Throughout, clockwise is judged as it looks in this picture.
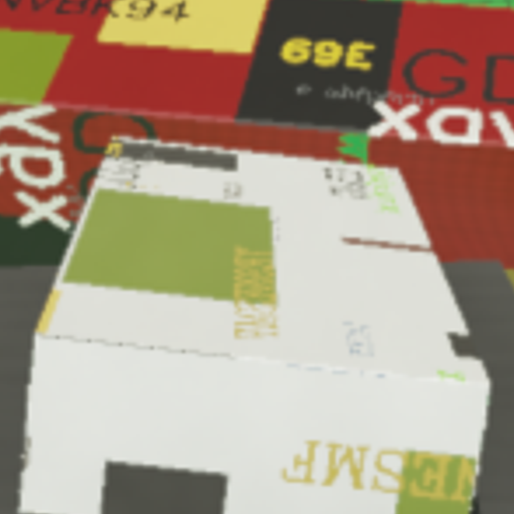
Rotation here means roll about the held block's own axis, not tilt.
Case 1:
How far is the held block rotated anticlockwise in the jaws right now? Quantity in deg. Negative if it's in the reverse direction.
-7.4
